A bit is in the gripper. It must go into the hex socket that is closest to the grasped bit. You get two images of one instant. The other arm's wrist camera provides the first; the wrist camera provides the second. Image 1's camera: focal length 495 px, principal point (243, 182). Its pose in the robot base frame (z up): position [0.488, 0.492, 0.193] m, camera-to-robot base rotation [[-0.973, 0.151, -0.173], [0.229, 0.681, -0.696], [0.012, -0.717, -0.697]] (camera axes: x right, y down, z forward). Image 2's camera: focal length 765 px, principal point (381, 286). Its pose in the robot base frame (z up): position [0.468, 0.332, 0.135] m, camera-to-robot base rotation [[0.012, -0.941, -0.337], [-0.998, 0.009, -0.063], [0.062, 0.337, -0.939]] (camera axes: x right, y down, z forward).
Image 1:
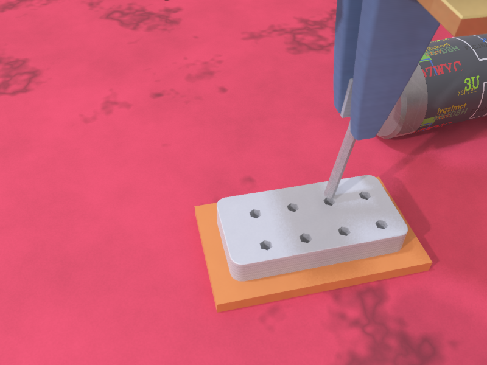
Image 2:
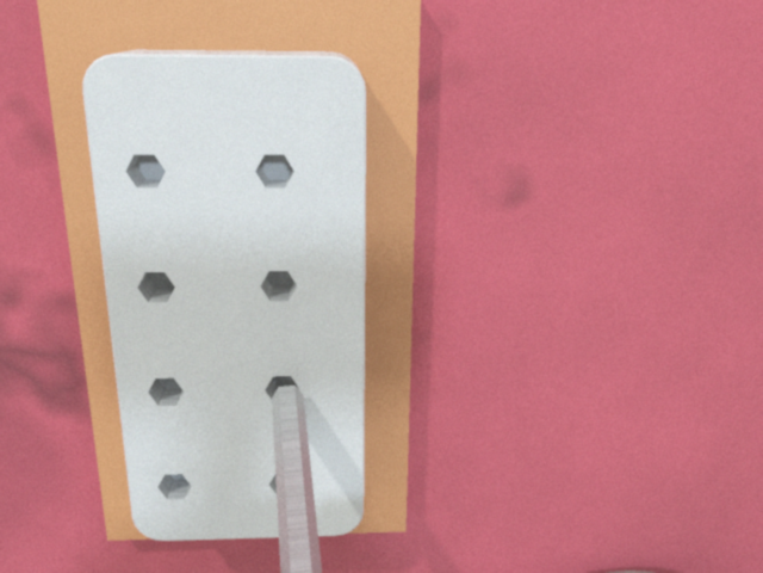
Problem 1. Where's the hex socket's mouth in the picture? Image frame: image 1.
(329, 201)

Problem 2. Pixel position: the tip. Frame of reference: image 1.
(328, 196)

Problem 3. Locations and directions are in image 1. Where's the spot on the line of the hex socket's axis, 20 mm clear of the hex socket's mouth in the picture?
(335, 171)

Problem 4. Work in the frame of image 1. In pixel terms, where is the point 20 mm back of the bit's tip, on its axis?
(341, 162)

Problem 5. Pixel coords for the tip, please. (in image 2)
(287, 395)

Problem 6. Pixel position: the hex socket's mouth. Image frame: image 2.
(282, 390)

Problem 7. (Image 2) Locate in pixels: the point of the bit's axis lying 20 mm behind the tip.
(294, 485)

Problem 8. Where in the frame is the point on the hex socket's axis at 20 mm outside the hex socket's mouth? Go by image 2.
(274, 454)

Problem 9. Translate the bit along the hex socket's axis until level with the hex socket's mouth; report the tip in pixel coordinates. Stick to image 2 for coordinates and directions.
(288, 387)

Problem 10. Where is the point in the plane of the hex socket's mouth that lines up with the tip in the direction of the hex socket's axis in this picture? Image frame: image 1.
(327, 200)

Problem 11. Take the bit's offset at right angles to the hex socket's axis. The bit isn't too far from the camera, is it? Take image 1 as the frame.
Yes, it is.

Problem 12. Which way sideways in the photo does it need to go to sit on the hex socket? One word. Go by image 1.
right

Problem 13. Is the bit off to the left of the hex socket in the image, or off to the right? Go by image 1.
It's off to the left.

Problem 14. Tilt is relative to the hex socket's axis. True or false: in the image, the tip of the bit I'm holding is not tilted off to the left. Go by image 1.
False

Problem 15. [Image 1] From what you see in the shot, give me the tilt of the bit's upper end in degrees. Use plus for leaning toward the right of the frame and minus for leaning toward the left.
8°

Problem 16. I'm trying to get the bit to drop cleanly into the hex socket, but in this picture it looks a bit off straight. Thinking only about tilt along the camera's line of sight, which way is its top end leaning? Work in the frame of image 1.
Away from the camera

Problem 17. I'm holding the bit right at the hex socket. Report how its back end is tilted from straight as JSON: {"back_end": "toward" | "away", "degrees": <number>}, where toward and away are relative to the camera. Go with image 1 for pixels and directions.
{"back_end": "away", "degrees": 11}

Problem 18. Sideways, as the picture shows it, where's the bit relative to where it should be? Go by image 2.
Too far right

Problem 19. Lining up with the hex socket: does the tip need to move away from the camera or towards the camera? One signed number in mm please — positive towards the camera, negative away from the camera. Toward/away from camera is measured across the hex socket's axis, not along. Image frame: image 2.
-1
